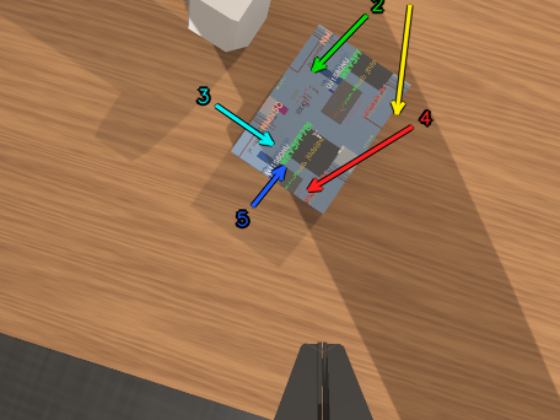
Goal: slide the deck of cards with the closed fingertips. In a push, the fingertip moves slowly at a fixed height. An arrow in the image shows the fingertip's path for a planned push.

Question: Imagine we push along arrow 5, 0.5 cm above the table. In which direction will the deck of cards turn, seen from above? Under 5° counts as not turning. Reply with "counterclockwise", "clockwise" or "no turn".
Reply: no turn
